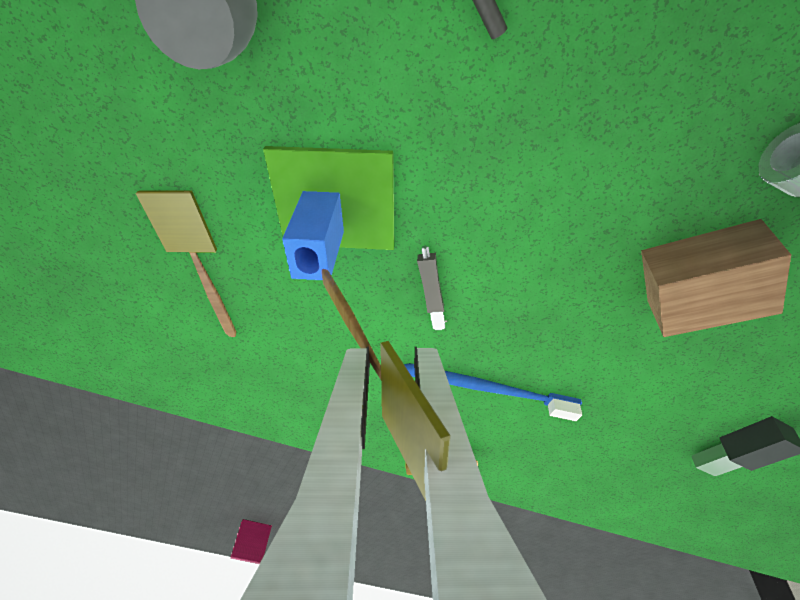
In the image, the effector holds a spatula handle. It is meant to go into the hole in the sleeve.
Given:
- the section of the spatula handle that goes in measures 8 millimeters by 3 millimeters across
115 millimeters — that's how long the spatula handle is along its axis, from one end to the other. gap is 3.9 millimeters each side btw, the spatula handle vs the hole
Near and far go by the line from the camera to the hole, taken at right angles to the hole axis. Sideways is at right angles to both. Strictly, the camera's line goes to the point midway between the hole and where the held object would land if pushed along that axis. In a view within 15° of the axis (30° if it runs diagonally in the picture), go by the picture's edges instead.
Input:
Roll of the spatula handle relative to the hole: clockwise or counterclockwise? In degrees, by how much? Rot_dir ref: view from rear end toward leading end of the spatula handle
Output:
3° clockwise

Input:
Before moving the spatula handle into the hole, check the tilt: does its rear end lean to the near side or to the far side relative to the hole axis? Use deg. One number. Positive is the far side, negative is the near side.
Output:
-22

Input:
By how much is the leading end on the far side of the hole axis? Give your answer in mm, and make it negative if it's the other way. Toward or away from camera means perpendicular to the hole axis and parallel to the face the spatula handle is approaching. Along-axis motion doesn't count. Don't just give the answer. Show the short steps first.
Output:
Leading end at (323, 273), hole at (306, 260)
Gap along the axis ≈ 8.5 mm
Pushed straight in, it lands at (327, 261)
Its miss has a component of 6.1 px to the near side
Scale that way ≈ 1.62 px/mm
Offset = 6.1 / 1.62 = 3.8 mm
Answer: -3.8

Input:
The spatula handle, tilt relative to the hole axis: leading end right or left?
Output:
left

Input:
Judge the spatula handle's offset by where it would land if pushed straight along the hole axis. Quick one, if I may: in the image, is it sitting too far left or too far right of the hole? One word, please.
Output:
right

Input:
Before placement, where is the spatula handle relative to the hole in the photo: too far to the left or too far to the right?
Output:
It's too far to the right.
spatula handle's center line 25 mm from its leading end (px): (339, 301)
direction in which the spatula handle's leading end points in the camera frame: [-0.39, -0.49, 0.78]
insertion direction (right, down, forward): [0.08, -0.70, 0.71]
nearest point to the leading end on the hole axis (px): (302, 273)
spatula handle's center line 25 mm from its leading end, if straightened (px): (311, 314)
